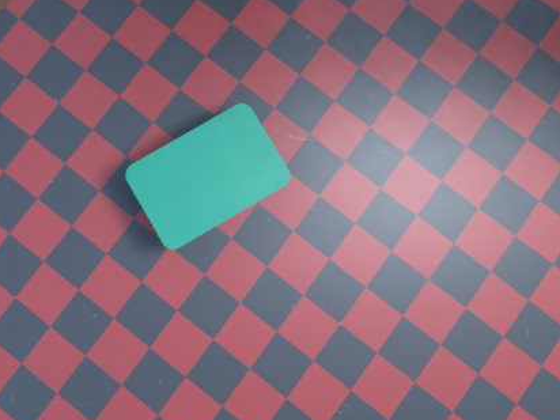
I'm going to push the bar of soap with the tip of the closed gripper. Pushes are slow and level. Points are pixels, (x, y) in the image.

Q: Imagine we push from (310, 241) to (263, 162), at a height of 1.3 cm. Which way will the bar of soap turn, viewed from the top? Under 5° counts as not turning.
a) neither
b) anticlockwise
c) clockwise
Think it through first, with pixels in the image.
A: In the image, it goes mostly up.
The center of mass is at (205, 176).
The push's line passes right of the center of mass.
Pushing up, right of the center of mass, turns it counterclockwise.
Answer: b
